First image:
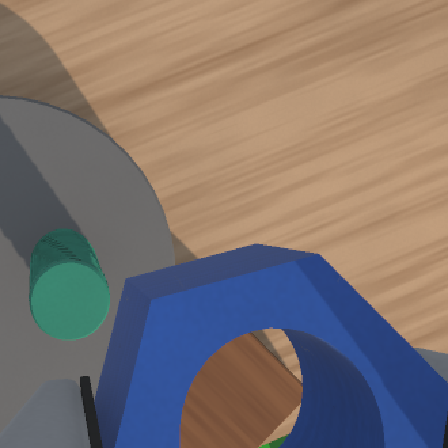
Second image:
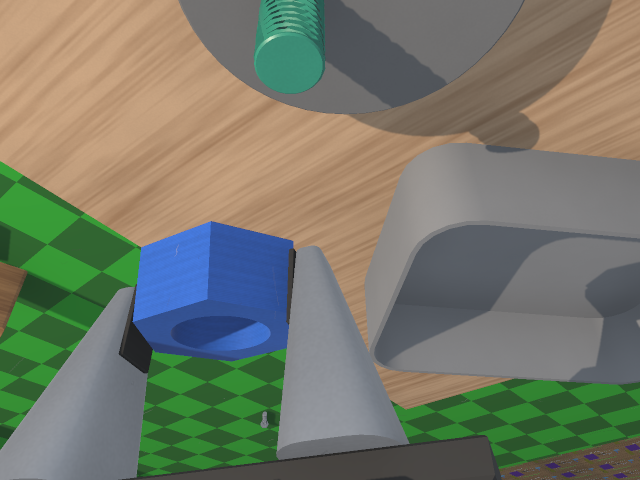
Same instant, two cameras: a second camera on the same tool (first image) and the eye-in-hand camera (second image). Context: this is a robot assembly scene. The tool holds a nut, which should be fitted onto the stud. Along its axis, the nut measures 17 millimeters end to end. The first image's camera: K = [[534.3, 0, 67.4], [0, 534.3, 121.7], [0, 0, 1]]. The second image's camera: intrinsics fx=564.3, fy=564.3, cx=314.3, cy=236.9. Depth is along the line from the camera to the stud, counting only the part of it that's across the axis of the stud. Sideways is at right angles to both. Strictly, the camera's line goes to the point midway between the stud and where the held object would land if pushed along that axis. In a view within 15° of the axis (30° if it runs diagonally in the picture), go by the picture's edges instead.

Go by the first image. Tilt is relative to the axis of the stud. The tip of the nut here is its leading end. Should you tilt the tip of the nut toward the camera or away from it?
toward

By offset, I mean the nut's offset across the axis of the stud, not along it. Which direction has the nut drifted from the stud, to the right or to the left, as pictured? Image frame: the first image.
It has drifted to the right.

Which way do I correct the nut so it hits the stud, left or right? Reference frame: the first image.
left

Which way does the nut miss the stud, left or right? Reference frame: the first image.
right

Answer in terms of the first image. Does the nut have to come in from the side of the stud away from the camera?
No

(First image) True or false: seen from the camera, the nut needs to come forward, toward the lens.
False
